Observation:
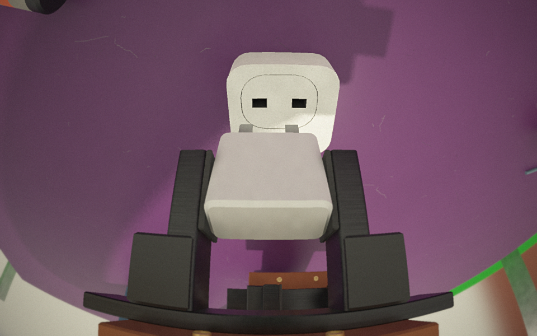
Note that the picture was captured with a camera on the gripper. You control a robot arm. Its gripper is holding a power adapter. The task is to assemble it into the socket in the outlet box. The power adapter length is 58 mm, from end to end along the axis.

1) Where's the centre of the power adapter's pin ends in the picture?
(268, 127)
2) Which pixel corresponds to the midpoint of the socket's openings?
(279, 103)
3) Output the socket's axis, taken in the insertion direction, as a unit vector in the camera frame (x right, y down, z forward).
[0.00, -0.67, 0.75]
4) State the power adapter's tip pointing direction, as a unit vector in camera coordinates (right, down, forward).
[0.00, -0.67, 0.75]
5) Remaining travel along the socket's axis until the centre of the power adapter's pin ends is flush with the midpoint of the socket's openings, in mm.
21.4 mm
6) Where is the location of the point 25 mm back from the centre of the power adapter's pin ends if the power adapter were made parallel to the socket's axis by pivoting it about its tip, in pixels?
(268, 159)
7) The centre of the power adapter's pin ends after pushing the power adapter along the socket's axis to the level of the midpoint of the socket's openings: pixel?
(268, 106)
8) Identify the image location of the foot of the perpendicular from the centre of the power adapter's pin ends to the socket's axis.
(280, 123)
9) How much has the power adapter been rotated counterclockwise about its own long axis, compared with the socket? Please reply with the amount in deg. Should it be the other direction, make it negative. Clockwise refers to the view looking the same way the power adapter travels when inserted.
0
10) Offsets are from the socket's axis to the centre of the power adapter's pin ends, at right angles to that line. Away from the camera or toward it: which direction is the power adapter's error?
Away from the camera.
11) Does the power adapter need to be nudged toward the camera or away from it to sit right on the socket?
Toward it
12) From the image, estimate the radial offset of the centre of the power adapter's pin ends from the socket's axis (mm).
6.3
